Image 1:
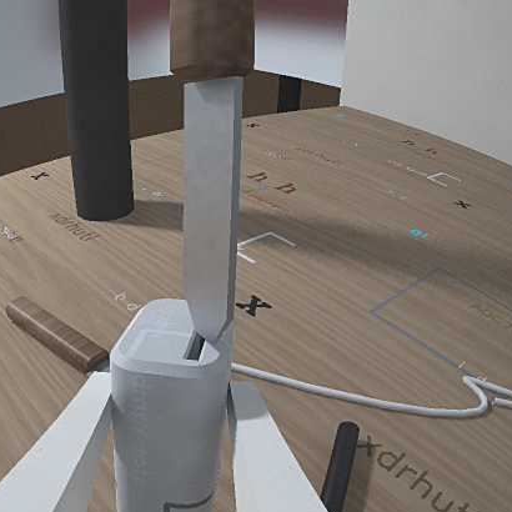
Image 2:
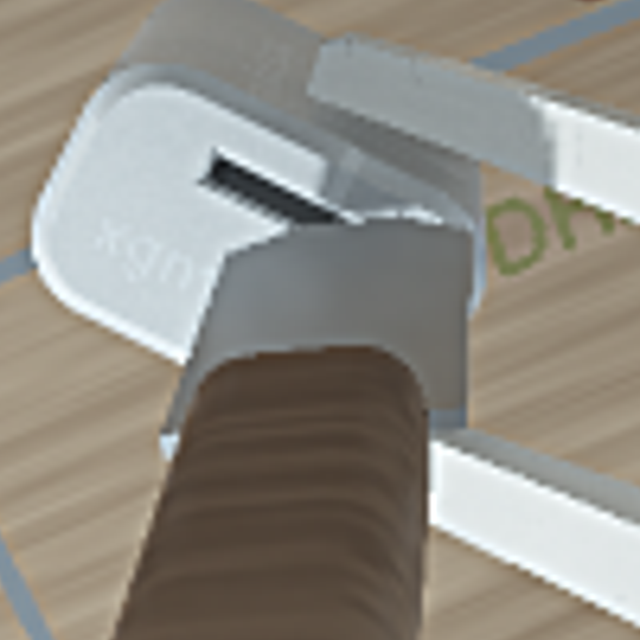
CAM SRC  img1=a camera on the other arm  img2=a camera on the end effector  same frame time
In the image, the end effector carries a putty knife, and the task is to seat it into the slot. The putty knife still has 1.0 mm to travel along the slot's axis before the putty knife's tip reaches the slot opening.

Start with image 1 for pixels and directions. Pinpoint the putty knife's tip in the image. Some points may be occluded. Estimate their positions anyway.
(205, 337)

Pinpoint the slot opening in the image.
(200, 336)

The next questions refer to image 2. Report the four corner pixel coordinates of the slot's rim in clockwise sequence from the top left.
(217, 154), (438, 266), (425, 290), (205, 179)

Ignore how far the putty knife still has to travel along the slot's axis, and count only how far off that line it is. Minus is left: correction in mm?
-2.7 mm

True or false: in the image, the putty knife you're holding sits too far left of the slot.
False

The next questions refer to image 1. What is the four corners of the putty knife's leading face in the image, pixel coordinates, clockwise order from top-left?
(195, 330), (198, 329), (215, 344), (212, 345)

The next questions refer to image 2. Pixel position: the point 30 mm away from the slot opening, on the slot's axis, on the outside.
(304, 319)

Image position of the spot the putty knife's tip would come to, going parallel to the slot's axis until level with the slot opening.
(354, 221)

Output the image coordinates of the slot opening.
(322, 222)

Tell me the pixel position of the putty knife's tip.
(354, 224)

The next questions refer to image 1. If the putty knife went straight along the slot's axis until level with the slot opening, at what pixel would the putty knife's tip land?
(204, 341)

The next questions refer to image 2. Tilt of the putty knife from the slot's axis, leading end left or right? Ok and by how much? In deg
Right, 1°

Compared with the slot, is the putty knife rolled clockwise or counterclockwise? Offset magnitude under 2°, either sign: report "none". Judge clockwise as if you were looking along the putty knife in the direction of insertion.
Counterclockwise

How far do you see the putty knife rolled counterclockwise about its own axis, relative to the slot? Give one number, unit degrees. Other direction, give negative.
34

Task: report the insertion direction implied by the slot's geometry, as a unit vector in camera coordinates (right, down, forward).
[0.06, -0.43, 0.90]

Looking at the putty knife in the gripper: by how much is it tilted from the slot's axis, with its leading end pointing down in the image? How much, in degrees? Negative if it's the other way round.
-2

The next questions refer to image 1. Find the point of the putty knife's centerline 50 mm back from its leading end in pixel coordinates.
(210, 87)
